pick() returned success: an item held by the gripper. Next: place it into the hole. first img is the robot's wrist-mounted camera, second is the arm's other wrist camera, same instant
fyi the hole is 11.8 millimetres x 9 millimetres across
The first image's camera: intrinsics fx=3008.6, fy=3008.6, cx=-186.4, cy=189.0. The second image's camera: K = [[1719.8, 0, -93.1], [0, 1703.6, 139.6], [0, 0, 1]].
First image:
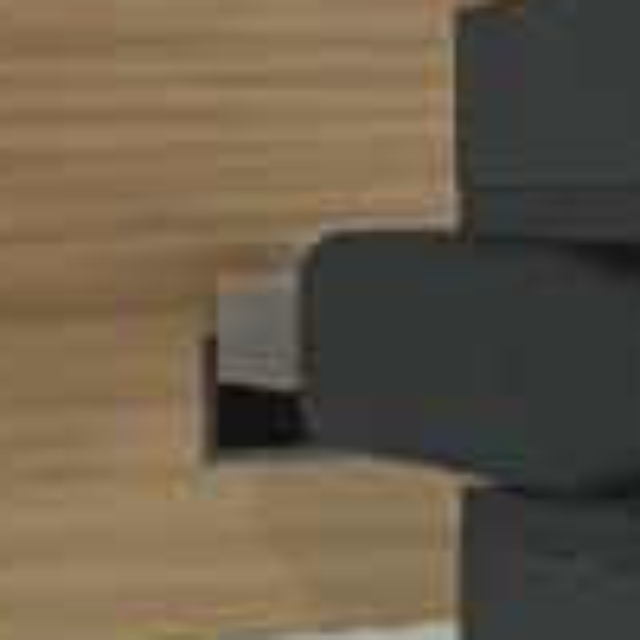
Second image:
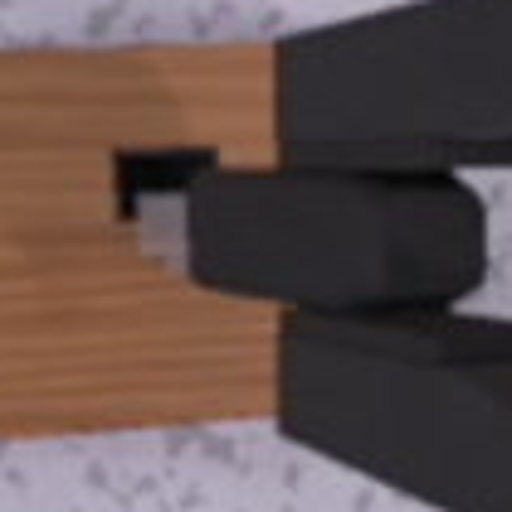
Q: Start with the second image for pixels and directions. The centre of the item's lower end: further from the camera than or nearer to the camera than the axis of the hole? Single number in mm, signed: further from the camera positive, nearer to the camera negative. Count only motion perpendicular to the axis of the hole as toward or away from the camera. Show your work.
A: The second image: tip at (185, 224), hole at (167, 183)
The first image: tip at (298, 325), hole at (298, 394)
Let g be the gap along the axis, d the offset away from the second image's camera, and s the offset downward in the second image
s ≈ 4.9 mm
In the second image it looks 1.0 mm out along the axis: 0.43 g + 0.9 d - 0.03 s = 1.0
In the first image it looks -1.6 mm out along the axis: 0.46 g - 0.79 d - 0.41 s = -1.6
Solving: g = 1.7 mm, d = 0.5 mm
Final answer: 0.5
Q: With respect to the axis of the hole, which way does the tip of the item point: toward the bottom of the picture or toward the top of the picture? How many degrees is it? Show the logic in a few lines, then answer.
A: Tip at (185, 224)
30 mm back along its center line: (323, 234)
If it were straight, that would be at (321, 206)
The difference has a component of 28.0 px toward the bottom of the picture
At about 10.39 px/mm, that's 28.0 / 10.39 = 2.7 mm
Its rear end leans asin(2.7 / 30) = 5° that way, so its tip points toward the top of the picture
Final answer: Up, 5°
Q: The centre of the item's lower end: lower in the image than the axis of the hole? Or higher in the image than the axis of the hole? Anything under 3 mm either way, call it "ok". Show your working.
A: Tip at (185, 224), hole at (167, 183)
Gap along the axis ≈ 1.8 mm
Pushed straight in, it lands at (178, 225)
Its miss has a component of 43.3 px toward the bottom of the picture
Scale that way ≈ 8.75 px/mm
Offset = 43.3 / 8.75 = 4.9 mm
Final answer: Lower
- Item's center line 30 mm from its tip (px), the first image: (536, 352)
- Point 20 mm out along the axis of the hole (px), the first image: (446, 449)
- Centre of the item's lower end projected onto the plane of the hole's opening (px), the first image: (285, 321)
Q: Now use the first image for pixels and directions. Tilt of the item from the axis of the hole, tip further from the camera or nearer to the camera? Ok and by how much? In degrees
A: Further, 2°
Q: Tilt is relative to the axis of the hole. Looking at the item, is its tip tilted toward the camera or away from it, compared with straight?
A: away
